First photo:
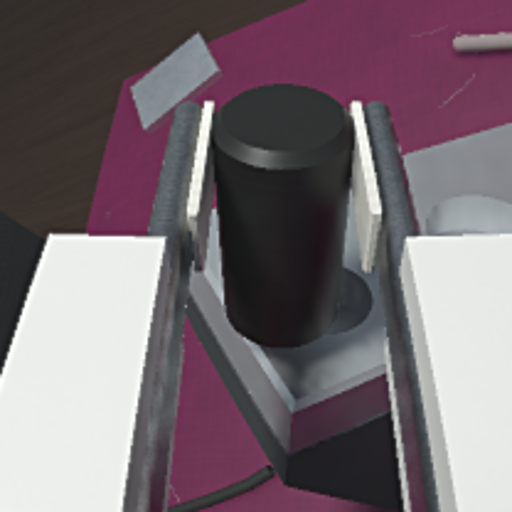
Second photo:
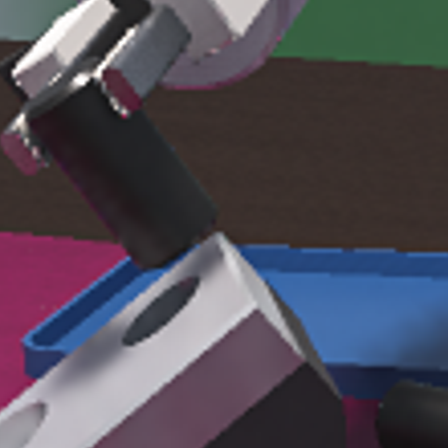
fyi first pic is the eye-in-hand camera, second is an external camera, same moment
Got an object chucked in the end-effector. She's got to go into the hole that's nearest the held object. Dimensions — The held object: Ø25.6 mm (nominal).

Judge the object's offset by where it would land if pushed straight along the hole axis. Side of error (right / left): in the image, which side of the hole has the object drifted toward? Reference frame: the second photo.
Right
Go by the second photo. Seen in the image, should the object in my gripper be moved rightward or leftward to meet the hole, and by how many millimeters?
Leftward, 15.3 mm
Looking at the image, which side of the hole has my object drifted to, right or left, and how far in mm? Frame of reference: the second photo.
Right, 15.3 mm
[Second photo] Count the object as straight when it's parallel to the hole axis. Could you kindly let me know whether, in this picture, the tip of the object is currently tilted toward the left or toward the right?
The tip is tilted toward the left.
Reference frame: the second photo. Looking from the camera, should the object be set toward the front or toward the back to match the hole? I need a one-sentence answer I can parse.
It should be set toward the front.
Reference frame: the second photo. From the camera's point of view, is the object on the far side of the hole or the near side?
The far side
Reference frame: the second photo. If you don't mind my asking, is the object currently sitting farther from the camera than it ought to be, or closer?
farther
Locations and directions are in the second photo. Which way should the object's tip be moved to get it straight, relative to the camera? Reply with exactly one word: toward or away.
away
